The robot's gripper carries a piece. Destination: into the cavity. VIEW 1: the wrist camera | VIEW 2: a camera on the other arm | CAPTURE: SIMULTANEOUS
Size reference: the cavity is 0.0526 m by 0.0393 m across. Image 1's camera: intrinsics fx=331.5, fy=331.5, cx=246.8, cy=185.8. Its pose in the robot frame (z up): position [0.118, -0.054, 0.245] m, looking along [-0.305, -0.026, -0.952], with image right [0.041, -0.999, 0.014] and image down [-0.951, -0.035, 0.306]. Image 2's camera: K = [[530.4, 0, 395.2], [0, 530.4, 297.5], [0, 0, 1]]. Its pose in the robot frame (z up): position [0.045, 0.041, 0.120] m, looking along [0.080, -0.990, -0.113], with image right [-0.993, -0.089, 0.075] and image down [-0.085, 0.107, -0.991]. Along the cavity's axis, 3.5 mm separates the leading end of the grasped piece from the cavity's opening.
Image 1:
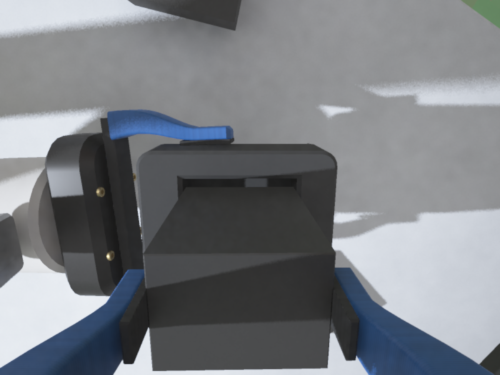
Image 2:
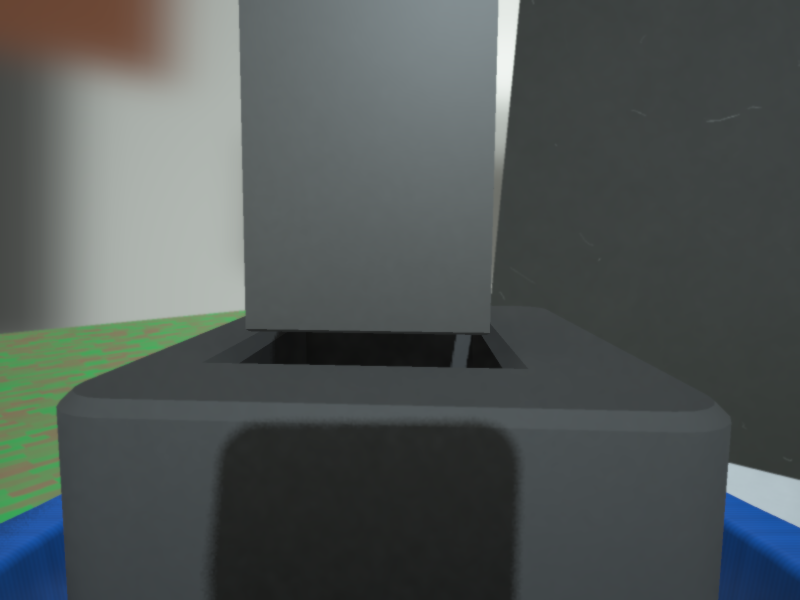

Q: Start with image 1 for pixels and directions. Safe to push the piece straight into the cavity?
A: Yes. It's lined up and straight, so slide it straight in.
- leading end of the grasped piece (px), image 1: x=239, y=223
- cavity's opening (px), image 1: x=239, y=220
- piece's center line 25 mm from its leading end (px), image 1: x=240, y=245
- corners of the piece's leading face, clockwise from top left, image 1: x=186, y=187, x=293, y=186, x=290, y=257, x=189, y=258
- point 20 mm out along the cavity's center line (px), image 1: x=240, y=237
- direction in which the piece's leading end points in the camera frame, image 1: [-0.02, -0.24, 0.97]
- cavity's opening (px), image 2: x=379, y=330
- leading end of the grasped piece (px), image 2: x=380, y=311
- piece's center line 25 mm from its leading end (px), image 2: x=380, y=173
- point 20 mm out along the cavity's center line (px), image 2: x=380, y=221
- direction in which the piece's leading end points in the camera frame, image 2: [-0.01, 0.99, 0.10]
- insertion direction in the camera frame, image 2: [-0.01, 0.99, 0.10]
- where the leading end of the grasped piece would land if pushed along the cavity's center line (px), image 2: x=379, y=330
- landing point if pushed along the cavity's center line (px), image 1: x=239, y=220
